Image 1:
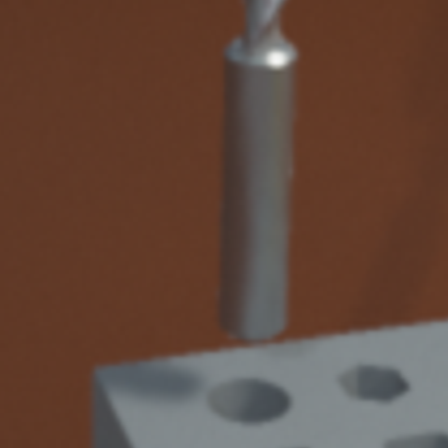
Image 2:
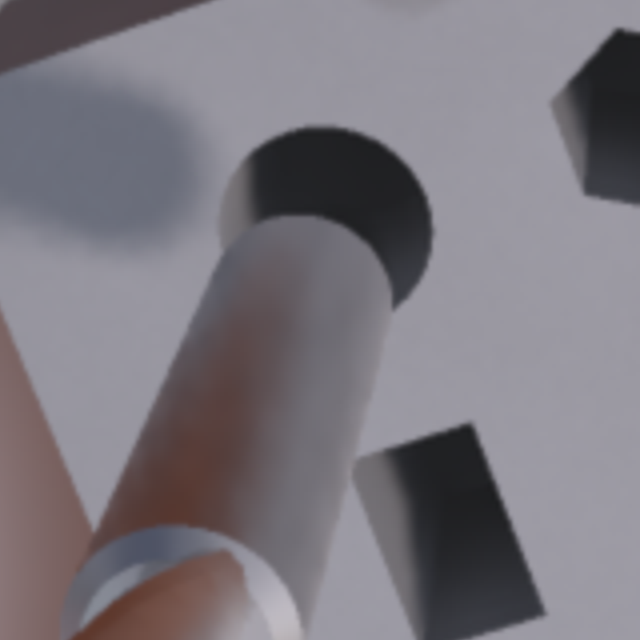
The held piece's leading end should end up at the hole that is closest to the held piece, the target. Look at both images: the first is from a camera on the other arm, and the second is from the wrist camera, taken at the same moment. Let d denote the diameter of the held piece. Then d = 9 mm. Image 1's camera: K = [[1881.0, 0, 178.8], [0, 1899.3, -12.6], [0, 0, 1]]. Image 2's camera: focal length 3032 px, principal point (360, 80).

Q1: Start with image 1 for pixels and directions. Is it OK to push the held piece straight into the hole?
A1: Yes. It's lined up and straight, so push it straight in.
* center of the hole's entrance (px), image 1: (249, 400)
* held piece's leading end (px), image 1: (251, 327)
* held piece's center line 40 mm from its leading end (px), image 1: (260, 40)
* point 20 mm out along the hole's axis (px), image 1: (254, 264)
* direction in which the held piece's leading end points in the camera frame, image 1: [-0.02, 0.95, 0.32]
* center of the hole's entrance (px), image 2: (325, 229)
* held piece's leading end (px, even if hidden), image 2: (302, 297)
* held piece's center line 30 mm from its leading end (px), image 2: (213, 546)
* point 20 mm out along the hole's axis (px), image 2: (280, 362)
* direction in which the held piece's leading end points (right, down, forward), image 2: [0.10, -0.26, 0.96]
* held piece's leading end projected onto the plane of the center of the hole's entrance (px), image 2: (325, 229)
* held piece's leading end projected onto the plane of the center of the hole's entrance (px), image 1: (249, 400)

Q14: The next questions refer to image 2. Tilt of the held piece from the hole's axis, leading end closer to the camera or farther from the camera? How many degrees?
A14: closer, 0.1 degrees

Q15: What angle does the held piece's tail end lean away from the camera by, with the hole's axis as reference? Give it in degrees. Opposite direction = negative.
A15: 0.1
